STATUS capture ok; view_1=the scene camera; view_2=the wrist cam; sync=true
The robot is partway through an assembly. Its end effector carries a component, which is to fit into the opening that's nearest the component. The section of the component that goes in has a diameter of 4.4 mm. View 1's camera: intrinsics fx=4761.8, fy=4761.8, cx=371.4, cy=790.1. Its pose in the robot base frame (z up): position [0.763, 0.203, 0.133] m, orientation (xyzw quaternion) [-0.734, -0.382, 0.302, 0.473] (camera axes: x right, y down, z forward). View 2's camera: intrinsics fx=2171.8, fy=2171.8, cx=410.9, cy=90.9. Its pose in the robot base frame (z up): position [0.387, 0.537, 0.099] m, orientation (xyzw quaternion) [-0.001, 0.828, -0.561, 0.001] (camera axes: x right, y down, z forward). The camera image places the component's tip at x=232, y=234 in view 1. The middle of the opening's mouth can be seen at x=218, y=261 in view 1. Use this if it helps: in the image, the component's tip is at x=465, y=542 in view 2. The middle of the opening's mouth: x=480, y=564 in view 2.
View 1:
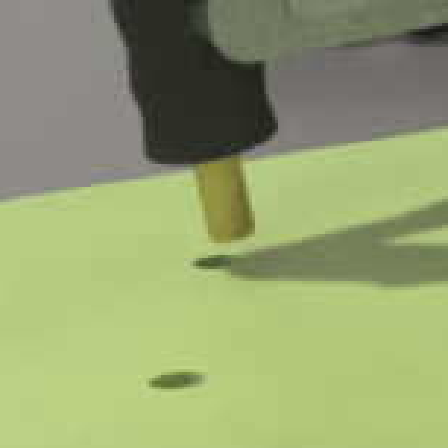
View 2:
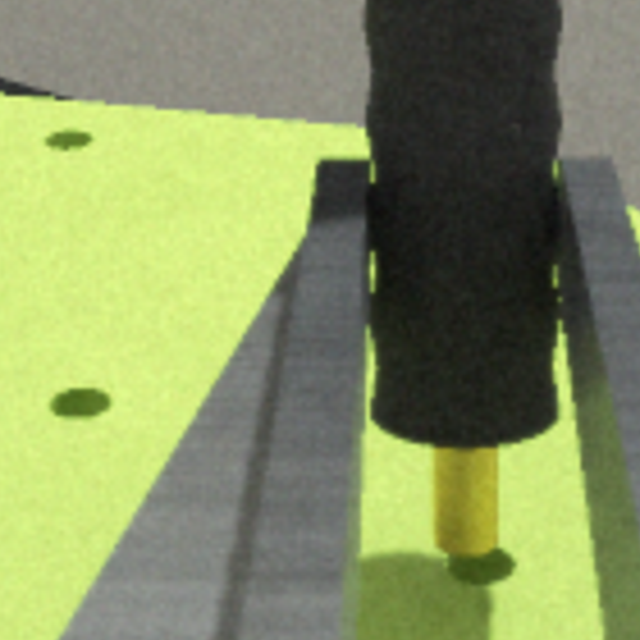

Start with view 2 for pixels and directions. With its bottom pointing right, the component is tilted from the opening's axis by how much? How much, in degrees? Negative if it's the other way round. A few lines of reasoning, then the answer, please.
Bottom at x=465, y=542
30 mm back along its center line: x=463, y=112
If it were straight, that would be at x=470, y=133
The difference has a component of 7.6 px left
At about 15.78 px/mm, that's 7.6 / 15.78 = 0.5 mm
Its upper end leans asin(0.5 / 30) = 1° that way, so its bottom points right
=> 1

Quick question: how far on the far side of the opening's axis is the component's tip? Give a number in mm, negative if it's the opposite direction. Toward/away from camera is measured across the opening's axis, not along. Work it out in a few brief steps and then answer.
View 2: bottom at x=465, y=542, opening at x=480, y=564
View 1: bottom at x=232, y=234, opening at x=218, y=261
Let g be the gap along the axis, d the offset away from view 2's camera, and s the offset to the right in view 2
s ≈ -1.0 mm
In view 2 it looks 1.4 mm out along the axis: 0.83 g + 0.56 d = 1.4
In view 1 it looks 1.6 mm across the axis (right is positive): -0.89 d - 0.45 s = 1.6
Solving: g = 2.6 mm, d = -1.3 mm
=> -1.3

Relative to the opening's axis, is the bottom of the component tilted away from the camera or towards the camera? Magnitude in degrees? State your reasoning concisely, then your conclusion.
Bottom at x=465, y=542
30 mm back along its center line: x=463, y=112
If it were straight, that would be at x=470, y=133
The difference has a component of 25.2 px away from the camera
At about 6.06 px/mm, that's 25.2 / 6.06 = 4.2 mm
Its upper end leans asin(4.2 / 30) = 8° that way, so its bottom points towards the camera
=> Towards, 8 deg
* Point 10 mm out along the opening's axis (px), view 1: x=208, y=157
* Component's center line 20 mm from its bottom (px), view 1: x=187, y=31
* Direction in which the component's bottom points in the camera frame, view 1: [0.19, 0.88, 0.44]
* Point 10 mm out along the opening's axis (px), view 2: x=481, y=437
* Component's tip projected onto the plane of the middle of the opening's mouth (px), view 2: x=465, y=574
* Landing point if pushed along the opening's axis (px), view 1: x=235, y=261

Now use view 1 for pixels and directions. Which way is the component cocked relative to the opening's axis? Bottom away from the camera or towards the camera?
Away

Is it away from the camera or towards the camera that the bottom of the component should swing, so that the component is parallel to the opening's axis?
Towards
